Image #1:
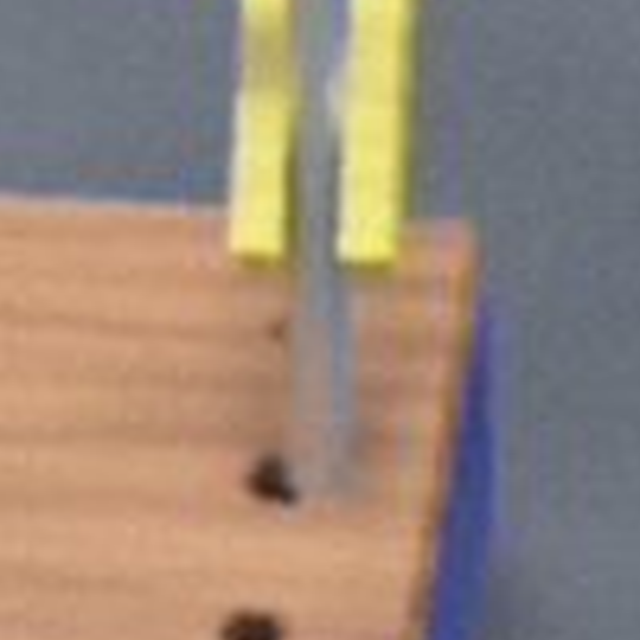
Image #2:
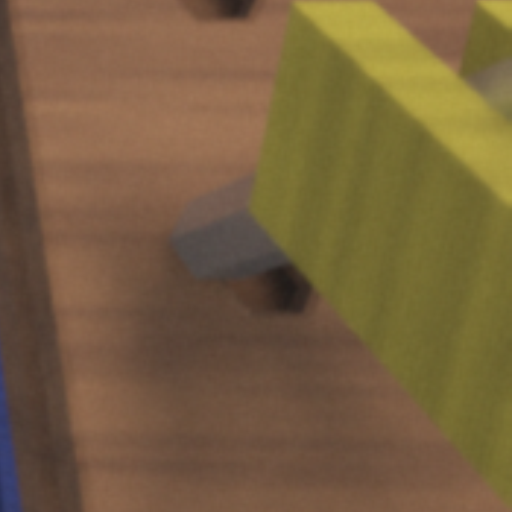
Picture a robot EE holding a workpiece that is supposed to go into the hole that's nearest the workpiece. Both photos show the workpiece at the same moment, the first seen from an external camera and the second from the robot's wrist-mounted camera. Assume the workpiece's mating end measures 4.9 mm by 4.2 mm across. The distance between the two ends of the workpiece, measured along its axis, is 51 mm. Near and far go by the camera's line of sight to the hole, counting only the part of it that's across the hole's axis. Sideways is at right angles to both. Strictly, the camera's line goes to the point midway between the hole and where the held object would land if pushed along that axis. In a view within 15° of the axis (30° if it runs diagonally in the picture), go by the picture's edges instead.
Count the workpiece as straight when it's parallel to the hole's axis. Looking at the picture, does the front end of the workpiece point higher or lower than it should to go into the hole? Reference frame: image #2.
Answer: higher
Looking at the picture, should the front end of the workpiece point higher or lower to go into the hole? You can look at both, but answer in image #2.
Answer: lower
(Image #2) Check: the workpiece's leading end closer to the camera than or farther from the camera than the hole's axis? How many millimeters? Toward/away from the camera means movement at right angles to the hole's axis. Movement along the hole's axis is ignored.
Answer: 2 mm closer
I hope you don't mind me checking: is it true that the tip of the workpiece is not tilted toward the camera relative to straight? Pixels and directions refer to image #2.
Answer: Yes
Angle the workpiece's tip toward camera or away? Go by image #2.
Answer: toward
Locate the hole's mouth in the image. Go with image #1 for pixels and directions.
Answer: (279, 478)
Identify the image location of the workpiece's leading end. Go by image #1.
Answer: (317, 486)
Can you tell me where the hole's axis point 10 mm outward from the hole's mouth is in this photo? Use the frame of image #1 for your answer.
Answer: (274, 382)
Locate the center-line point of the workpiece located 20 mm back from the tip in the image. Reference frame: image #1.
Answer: (317, 266)
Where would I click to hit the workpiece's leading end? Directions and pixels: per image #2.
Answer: (212, 241)
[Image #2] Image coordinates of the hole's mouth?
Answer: (271, 266)
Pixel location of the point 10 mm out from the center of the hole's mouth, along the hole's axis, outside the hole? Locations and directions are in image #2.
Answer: (355, 202)
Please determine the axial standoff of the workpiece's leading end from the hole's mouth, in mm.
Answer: 0
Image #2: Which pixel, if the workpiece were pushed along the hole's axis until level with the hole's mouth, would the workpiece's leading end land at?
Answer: (208, 244)
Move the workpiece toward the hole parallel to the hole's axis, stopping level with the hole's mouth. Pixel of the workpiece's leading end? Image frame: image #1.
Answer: (317, 491)
